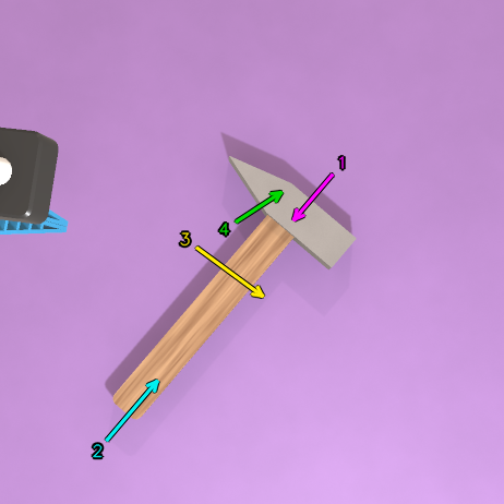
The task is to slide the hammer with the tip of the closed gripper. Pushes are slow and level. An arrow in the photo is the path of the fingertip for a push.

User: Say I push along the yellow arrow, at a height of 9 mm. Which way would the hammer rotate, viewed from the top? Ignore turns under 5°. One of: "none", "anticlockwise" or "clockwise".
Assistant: anticlockwise
